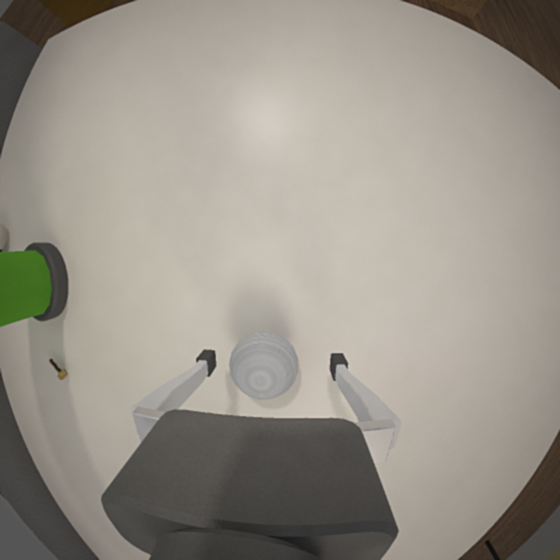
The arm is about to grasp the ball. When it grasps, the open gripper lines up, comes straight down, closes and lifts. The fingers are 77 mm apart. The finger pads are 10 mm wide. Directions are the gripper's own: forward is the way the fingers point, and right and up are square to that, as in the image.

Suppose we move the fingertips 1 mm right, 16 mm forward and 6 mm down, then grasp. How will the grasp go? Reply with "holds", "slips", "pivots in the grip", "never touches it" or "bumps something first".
holds
